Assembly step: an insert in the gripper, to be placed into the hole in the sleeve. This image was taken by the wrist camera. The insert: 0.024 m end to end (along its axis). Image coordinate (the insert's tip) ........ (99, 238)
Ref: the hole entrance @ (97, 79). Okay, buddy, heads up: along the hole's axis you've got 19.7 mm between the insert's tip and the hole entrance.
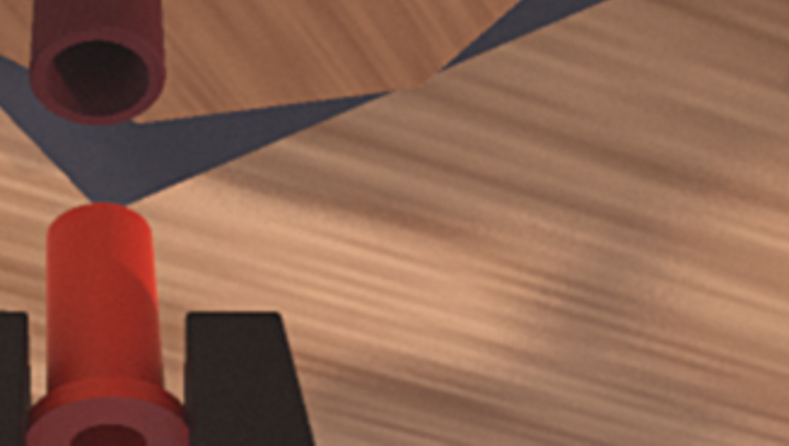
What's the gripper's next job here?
Shift the insert 4.2 mm closer to the camera. Then push it straight in.
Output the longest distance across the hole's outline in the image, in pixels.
105
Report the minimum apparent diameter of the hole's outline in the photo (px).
76
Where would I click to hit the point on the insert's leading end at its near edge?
(99, 202)
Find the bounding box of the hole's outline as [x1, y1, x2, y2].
[44, 40, 149, 116]
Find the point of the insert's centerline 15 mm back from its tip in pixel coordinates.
(104, 362)
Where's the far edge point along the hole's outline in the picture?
(97, 116)
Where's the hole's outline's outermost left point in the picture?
(44, 79)
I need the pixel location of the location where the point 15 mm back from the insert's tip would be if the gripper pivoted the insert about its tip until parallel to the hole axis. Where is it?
(99, 363)
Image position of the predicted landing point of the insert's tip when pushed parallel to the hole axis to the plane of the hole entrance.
(98, 105)
